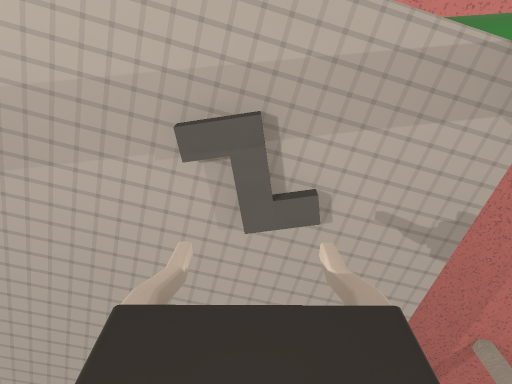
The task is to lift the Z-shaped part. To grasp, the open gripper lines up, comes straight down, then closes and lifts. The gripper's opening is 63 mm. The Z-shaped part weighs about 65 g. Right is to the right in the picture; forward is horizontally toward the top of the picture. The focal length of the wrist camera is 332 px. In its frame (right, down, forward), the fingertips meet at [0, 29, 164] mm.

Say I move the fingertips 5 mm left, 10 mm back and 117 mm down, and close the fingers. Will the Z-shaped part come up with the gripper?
No

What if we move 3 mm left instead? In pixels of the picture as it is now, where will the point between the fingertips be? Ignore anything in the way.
[250, 249]

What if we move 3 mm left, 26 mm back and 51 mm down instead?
[252, 236]
